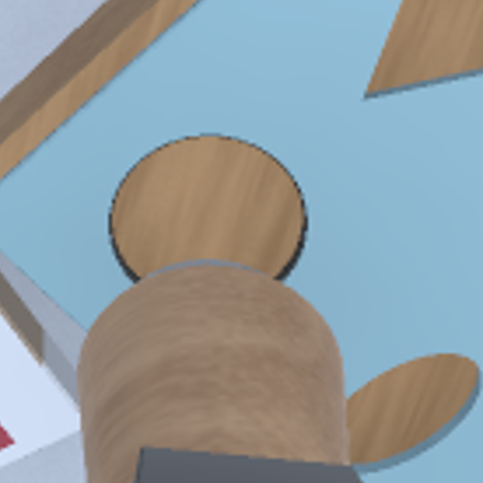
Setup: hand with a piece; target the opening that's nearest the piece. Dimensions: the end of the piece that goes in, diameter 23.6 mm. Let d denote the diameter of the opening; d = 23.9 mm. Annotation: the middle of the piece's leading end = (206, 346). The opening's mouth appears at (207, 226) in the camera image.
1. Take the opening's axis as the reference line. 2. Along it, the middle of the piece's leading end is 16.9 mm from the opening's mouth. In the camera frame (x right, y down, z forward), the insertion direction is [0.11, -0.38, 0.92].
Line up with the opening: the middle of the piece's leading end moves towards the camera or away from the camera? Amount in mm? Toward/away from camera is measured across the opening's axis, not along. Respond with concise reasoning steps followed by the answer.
Leading end at (206, 346), opening at (207, 226)
Gap along the axis ≈ 16.9 mm
Pushed straight in, it lands at (200, 277)
Its miss has a component of 50.1 px away from the camera
Scale that way ≈ 7.09 px/mm
Offset = 50.1 / 7.09 = 7.1 mm
Final answer: towards, 7.1 mm
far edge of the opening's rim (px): (213, 310)
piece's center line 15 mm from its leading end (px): (211, 422)
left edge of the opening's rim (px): (112, 233)
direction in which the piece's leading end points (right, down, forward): [0.11, -0.38, 0.92]
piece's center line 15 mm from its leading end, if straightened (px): (211, 422)
